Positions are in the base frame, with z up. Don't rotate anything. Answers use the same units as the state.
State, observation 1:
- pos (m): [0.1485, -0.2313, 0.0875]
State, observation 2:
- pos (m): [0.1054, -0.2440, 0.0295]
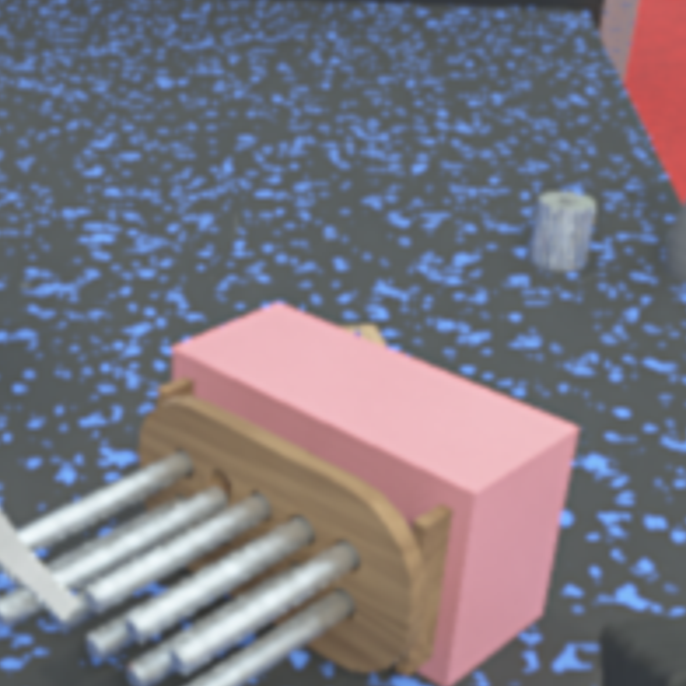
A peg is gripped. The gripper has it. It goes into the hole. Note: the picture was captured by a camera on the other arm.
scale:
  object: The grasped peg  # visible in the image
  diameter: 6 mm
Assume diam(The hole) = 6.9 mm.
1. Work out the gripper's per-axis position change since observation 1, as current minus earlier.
[-0.0431, -0.0127, -0.0580]
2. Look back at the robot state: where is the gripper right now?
[0.1054, -0.2440, 0.0295]
